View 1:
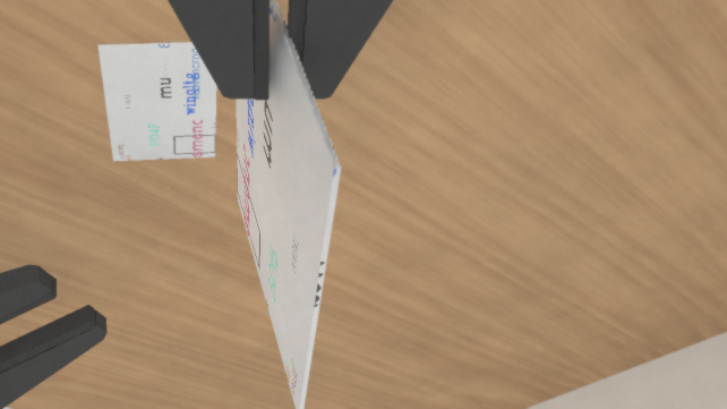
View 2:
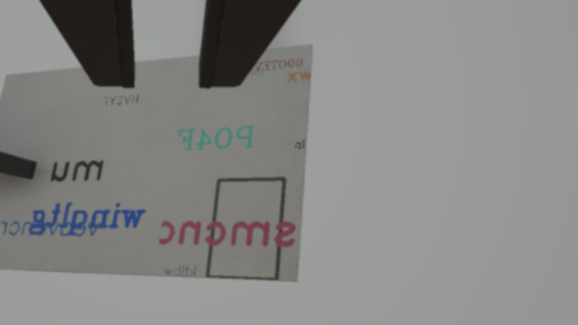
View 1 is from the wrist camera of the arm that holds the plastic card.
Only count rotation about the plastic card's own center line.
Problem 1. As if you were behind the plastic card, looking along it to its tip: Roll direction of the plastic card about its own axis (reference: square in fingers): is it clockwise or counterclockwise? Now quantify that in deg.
counterclockwise, 14°

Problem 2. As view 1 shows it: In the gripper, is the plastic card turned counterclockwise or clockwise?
counterclockwise

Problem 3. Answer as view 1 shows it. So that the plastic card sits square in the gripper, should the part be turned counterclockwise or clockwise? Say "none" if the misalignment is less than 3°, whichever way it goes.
clockwise
